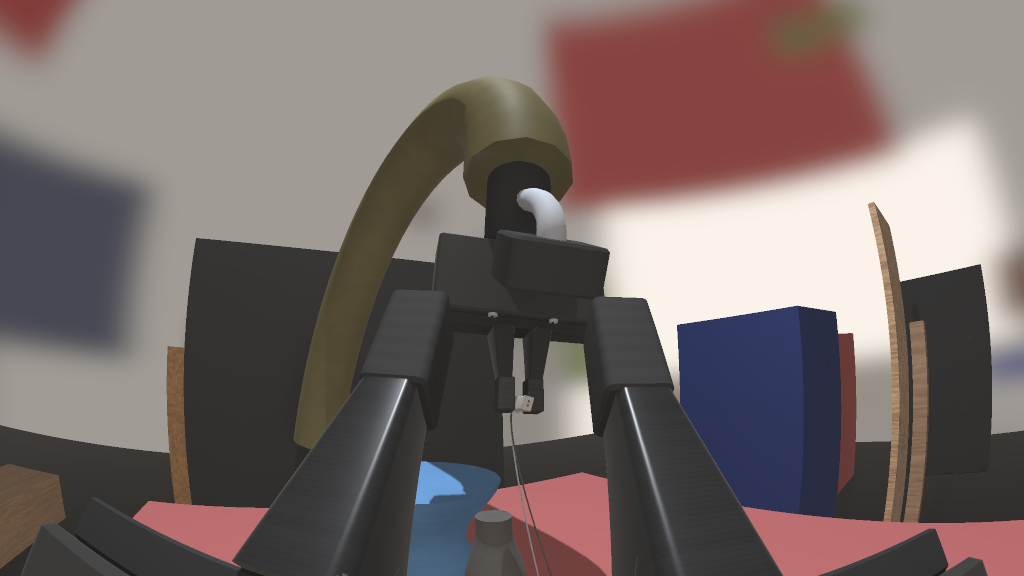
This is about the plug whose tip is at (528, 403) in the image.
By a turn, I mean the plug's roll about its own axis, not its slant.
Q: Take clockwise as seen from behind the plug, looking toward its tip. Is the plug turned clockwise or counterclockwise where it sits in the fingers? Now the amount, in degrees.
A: 13 degrees counterclockwise
